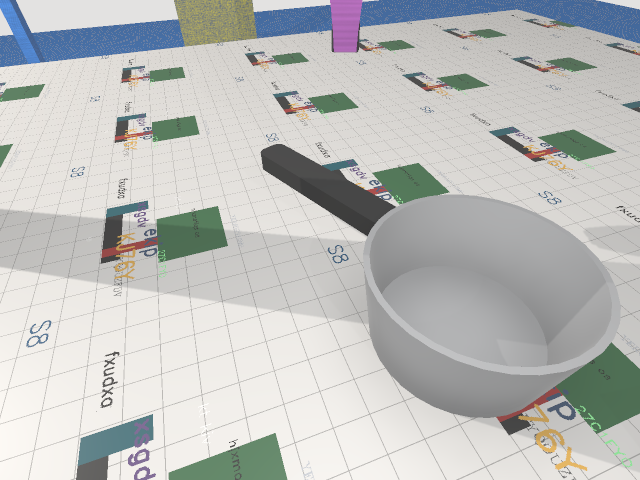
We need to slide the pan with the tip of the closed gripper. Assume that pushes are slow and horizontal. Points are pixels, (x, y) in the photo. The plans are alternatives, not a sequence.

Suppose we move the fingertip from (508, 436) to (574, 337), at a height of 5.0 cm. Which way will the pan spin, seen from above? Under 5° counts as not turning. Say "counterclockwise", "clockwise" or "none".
counterclockwise

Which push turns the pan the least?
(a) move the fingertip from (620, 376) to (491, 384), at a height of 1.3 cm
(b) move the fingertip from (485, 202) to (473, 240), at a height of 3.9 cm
(b)
